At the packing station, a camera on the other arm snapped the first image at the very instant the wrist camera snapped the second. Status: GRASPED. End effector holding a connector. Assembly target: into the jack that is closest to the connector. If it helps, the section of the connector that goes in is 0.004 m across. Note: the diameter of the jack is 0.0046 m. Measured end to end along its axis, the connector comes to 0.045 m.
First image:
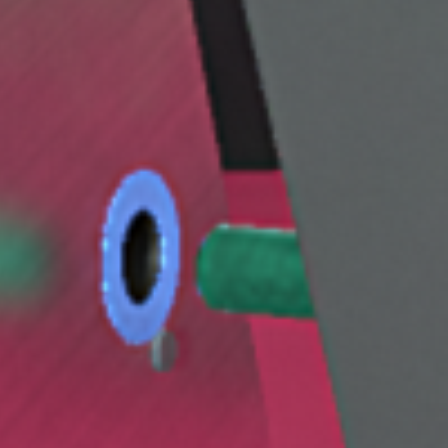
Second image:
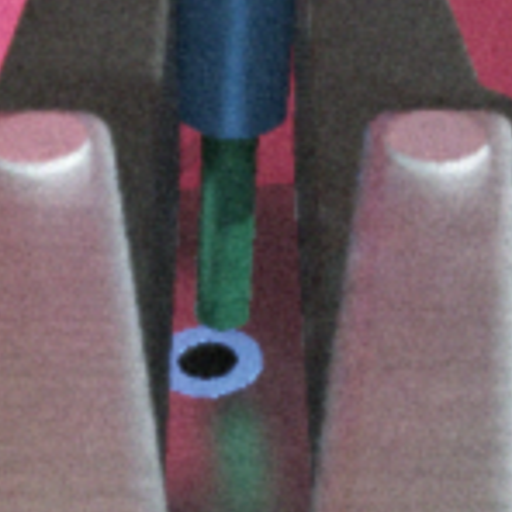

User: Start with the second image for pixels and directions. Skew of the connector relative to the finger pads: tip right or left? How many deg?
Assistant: Left, 3 degrees
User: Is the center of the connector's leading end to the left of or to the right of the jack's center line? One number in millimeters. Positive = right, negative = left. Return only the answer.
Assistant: 1.2
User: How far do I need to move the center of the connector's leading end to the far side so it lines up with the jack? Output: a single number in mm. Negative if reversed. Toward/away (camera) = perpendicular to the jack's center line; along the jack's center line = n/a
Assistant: 0.4
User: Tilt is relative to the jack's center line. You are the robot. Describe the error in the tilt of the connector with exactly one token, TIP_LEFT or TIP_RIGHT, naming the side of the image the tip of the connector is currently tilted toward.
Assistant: TIP_LEFT
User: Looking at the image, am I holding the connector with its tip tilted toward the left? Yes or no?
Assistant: Yes
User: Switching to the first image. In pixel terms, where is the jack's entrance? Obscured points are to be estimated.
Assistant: [141, 257]
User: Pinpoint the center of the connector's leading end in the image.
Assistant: [208, 267]
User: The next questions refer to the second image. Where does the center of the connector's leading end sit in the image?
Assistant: [221, 319]
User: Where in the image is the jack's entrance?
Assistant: [207, 360]
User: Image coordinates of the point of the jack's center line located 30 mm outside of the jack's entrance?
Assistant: [187, 1]
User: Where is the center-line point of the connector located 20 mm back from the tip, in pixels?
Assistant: [232, 82]
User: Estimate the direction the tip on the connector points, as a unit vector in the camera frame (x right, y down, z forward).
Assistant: [-0.05, 0.86, 0.51]
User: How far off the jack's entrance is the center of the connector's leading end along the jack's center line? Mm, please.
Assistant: 4.1 mm
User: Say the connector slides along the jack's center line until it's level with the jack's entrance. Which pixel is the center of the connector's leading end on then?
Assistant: [223, 363]
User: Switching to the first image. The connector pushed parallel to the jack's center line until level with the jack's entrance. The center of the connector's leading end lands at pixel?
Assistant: [129, 262]
